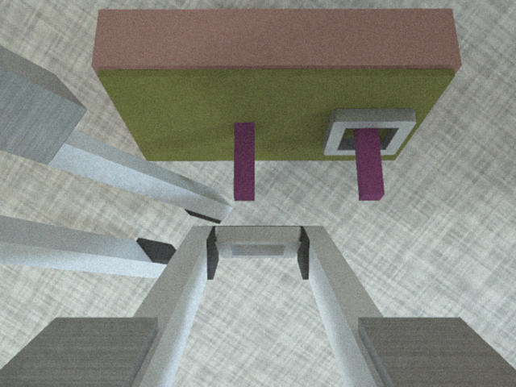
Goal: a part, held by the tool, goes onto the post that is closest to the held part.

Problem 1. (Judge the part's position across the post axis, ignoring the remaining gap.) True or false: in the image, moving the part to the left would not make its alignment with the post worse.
True
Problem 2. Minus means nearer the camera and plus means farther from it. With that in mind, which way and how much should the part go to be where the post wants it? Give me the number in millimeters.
-6 mm
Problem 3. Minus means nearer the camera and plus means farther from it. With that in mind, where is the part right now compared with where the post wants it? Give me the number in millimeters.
+6 mm
